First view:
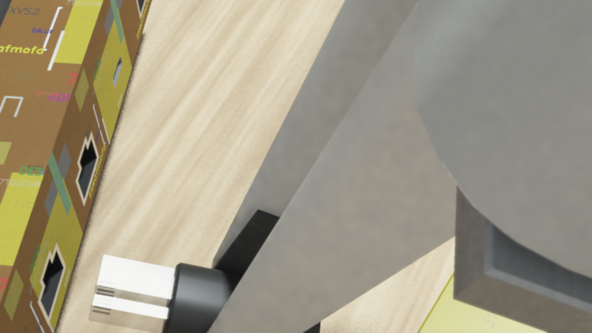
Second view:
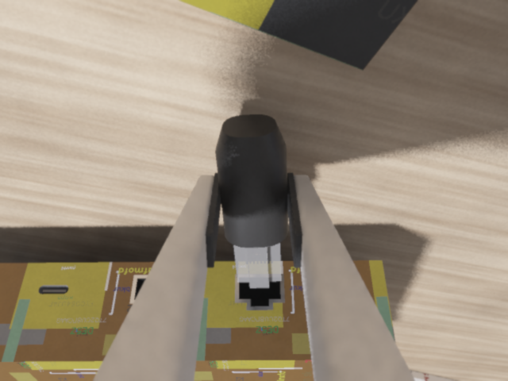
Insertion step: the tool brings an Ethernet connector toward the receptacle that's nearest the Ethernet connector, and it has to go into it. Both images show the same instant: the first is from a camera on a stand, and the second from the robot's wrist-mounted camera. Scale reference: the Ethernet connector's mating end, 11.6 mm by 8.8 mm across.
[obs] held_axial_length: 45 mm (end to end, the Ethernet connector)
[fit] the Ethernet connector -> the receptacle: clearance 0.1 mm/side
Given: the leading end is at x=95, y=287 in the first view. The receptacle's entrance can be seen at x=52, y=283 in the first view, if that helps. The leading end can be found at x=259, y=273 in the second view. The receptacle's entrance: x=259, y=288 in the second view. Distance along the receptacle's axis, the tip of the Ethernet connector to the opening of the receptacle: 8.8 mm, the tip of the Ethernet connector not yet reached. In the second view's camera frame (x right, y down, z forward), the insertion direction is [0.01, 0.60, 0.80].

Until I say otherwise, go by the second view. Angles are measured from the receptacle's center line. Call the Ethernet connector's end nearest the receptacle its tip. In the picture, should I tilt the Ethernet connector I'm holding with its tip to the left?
Yes
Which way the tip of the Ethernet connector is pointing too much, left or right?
It points too much to the right.
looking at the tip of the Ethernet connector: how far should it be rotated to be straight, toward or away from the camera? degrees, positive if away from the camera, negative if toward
+17°
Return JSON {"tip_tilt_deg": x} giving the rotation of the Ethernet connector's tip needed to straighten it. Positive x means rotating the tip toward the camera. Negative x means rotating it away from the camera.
{"tip_tilt_deg": -17}
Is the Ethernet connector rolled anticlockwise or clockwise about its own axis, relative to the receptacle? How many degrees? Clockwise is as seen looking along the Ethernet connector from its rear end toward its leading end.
0 degrees
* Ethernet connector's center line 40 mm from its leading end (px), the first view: x=288, y=324
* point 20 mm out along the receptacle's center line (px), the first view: x=150, y=291
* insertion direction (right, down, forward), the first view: [-0.99, -0.07, 0.10]
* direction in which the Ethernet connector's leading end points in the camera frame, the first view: [-0.96, -0.21, -0.17]
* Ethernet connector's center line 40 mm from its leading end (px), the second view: x=250, y=146
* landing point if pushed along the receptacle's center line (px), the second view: x=259, y=288
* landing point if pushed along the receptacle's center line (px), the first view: x=52, y=283
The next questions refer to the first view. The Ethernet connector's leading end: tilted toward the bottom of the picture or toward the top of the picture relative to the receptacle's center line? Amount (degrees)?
up, 6 degrees
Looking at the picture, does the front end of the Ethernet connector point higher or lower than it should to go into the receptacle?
higher
